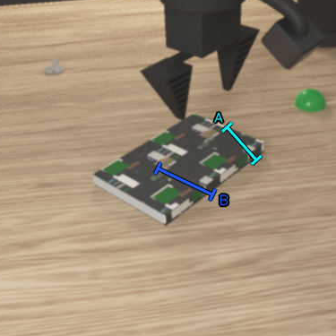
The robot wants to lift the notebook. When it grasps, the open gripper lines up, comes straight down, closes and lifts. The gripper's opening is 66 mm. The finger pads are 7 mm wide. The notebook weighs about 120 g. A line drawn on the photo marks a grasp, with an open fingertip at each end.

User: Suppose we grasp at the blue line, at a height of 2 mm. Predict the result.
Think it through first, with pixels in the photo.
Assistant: Open fingertips: [157, 168] and [212, 194]
Way in: a finger hits the notebook at [154, 161].
Answer: A finger hits the notebook on the way in.
